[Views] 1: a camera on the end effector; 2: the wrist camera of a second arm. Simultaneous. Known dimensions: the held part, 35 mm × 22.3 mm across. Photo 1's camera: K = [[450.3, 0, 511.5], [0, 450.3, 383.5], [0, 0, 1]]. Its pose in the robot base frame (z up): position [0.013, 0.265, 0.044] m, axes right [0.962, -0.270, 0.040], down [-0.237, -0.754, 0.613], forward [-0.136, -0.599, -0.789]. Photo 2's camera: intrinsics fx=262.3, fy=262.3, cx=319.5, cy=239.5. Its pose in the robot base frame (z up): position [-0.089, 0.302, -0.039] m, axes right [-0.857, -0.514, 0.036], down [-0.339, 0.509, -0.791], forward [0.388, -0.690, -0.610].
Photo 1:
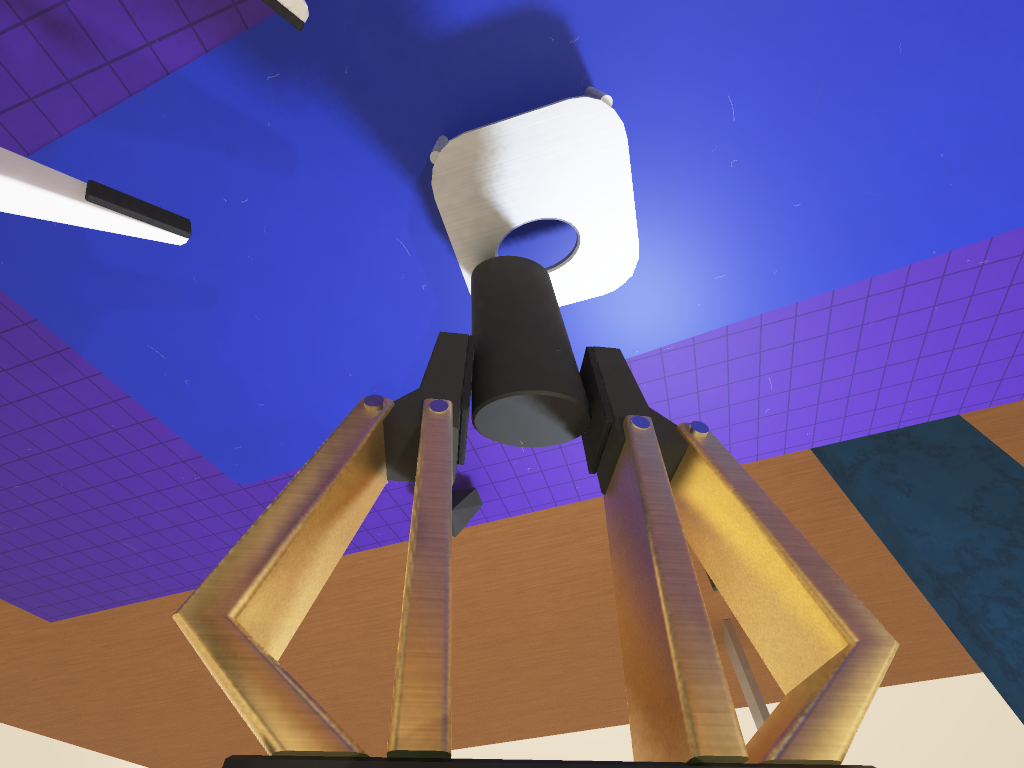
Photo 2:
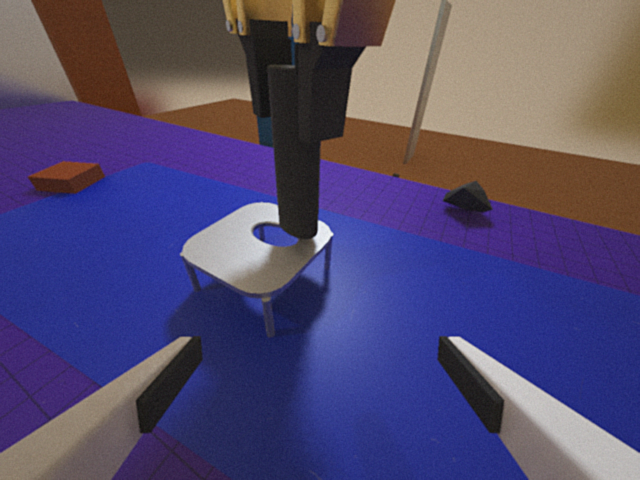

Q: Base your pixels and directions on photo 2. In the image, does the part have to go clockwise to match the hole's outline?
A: No.
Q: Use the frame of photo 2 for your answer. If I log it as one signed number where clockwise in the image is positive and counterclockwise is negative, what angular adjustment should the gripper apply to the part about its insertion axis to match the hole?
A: -23°
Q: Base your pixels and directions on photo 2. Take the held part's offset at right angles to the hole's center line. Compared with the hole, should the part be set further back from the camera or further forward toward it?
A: Further back
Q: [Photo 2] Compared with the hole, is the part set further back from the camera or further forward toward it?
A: Further forward
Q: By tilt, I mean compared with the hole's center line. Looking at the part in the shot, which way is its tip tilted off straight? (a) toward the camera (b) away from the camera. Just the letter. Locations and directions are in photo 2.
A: a
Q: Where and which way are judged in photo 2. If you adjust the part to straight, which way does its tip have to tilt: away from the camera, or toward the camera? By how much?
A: Away from the camera, 2 degrees
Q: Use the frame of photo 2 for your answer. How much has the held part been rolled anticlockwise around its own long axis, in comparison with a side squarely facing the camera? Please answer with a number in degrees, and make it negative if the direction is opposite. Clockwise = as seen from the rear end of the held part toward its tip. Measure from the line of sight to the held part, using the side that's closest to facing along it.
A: 32
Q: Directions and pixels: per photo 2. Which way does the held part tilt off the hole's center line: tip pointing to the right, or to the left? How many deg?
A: 0 deg
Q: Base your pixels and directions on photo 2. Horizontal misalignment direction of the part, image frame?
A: right
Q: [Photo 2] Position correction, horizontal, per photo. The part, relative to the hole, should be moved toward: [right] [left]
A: Left
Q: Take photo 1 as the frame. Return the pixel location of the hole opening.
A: (537, 248)
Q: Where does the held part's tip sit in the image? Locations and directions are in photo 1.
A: (510, 279)
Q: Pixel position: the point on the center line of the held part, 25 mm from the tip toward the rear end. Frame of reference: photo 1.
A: (515, 307)
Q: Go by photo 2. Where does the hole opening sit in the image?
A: (274, 233)
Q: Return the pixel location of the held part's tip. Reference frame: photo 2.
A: (298, 226)
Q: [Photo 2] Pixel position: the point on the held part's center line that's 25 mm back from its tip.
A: (297, 193)
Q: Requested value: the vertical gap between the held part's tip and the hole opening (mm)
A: 6.7 mm
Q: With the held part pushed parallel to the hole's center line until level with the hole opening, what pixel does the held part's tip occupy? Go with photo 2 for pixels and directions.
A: (298, 234)
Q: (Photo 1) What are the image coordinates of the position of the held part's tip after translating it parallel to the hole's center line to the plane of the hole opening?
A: (510, 272)
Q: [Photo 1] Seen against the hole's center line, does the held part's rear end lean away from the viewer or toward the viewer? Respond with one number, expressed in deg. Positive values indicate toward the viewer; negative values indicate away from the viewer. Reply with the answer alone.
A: -1
